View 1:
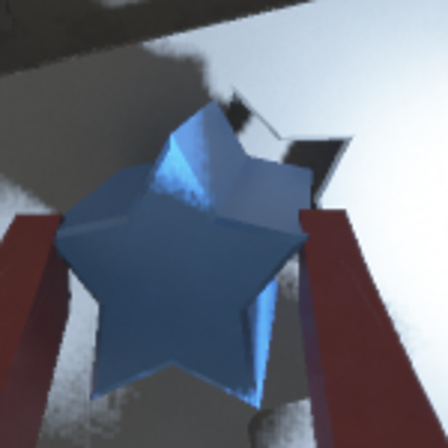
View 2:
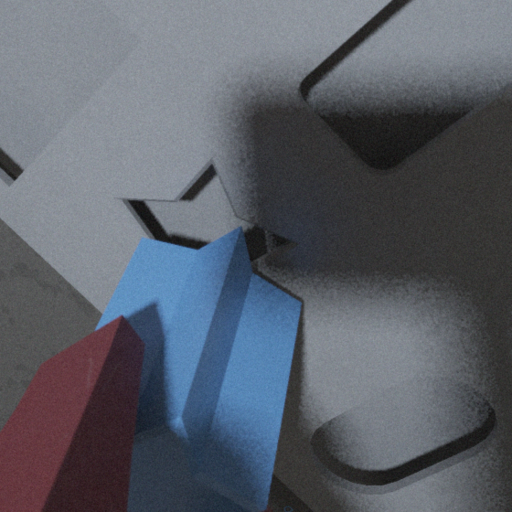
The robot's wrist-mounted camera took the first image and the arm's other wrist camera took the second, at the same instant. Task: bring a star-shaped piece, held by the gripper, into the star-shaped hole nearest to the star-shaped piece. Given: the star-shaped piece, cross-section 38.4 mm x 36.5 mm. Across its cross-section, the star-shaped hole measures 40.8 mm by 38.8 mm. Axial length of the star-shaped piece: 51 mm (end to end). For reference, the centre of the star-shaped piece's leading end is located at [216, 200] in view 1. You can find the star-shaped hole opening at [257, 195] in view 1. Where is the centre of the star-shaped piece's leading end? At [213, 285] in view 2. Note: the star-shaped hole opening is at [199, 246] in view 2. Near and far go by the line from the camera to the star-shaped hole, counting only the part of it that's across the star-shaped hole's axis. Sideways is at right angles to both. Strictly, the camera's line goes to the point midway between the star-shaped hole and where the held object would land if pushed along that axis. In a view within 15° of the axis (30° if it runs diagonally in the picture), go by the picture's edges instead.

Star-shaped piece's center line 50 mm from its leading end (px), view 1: [172, 281]
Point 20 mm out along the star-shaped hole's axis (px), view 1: [262, 225]
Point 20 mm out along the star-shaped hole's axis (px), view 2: [173, 296]
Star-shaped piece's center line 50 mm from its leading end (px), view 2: [148, 482]
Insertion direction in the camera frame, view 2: [0.28, -0.41, 0.87]
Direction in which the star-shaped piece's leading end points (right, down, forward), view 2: [0.25, -0.52, 0.82]
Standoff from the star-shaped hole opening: 4.2 mm
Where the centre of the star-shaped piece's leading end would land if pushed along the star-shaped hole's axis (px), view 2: [218, 275]
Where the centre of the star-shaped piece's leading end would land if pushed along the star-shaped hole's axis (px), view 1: [216, 194]
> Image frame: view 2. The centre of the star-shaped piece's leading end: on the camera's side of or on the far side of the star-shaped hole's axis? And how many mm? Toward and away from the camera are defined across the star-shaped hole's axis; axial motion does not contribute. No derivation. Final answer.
Far side, 5.0 mm
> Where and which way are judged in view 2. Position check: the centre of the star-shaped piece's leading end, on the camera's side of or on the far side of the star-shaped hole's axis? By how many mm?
Far side, 5.0 mm
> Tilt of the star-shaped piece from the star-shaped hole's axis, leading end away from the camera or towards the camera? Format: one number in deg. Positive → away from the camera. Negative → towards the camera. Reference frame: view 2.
-5.9
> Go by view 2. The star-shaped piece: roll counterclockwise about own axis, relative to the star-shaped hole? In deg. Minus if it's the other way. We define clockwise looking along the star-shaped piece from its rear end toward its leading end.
-12.5
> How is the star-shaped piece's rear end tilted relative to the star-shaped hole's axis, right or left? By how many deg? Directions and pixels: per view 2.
Right, 4.1°
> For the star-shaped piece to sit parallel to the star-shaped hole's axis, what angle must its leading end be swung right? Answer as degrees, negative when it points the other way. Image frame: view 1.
-6.8
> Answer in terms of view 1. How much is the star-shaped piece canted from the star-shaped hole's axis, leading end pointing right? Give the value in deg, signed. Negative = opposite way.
6.8
